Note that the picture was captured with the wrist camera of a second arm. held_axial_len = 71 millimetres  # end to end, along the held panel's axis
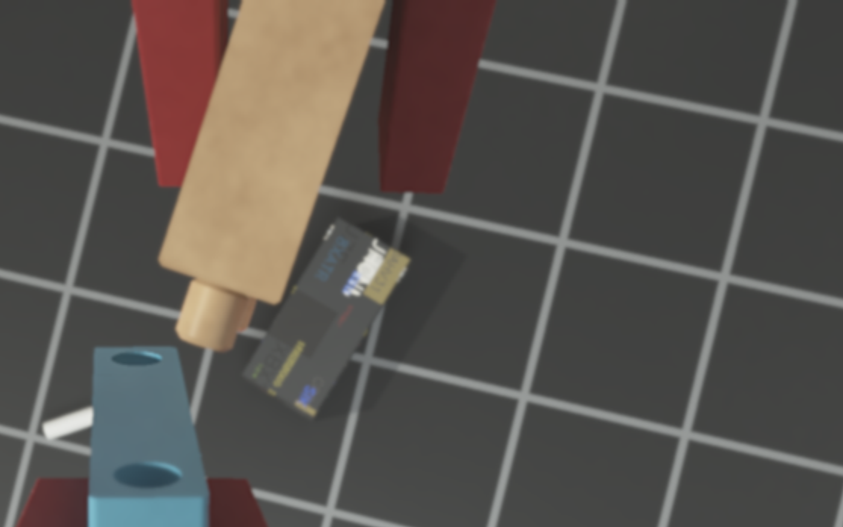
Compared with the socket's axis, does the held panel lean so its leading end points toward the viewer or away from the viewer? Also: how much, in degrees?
toward, 10°
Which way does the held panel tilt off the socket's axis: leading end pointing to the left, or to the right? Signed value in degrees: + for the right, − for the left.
-17
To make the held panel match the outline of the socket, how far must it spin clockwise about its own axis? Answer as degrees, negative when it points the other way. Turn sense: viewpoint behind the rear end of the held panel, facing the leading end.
-11
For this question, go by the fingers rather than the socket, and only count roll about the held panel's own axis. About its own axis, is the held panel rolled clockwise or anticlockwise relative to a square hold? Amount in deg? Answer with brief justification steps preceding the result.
Across its leading end, its midline runs from (192, 326) to (237, 341)
Square in the fingers, that would run from (192, 326) to (237, 341)
So it's rolled about 0°
=> 0°
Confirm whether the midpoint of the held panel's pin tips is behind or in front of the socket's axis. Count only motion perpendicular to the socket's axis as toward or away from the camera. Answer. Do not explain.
behind
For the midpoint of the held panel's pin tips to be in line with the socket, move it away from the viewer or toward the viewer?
toward
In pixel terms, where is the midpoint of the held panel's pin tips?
(215, 334)
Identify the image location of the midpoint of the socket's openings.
(141, 408)
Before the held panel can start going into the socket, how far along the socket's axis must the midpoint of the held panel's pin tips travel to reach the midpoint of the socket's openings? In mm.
6.6 mm
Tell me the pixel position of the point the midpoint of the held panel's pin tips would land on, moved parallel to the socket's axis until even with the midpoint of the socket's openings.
(213, 389)
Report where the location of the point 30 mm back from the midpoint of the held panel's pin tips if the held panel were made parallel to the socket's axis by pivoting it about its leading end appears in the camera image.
(223, 52)
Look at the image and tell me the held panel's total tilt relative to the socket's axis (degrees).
20°
